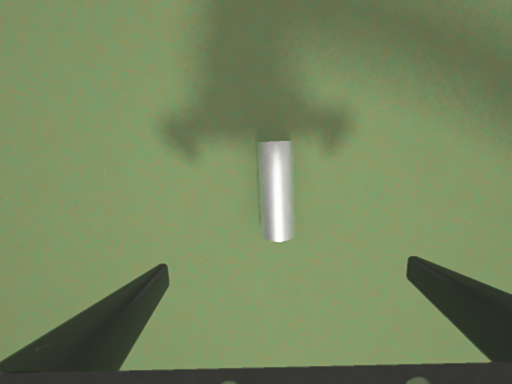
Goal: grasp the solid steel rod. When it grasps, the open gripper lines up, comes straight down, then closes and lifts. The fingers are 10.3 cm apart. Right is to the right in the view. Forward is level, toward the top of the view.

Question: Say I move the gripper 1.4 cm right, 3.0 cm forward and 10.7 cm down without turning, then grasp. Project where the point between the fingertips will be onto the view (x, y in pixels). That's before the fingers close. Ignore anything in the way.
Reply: (290, 172)

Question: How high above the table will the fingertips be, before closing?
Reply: 1.2 cm

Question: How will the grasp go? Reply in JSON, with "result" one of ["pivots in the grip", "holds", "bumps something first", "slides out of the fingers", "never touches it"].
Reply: {"result": "holds"}

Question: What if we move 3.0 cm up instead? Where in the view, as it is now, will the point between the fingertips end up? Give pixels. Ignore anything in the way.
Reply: (297, 320)

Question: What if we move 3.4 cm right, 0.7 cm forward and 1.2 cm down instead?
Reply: (355, 244)

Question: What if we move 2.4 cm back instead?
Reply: (285, 320)

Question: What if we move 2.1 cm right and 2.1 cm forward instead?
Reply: (337, 224)

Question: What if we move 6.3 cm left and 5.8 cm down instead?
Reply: (183, 225)

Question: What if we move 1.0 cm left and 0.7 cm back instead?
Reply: (263, 284)

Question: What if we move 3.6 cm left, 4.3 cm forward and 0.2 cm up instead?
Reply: (198, 173)

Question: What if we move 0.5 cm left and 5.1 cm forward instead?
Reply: (278, 151)
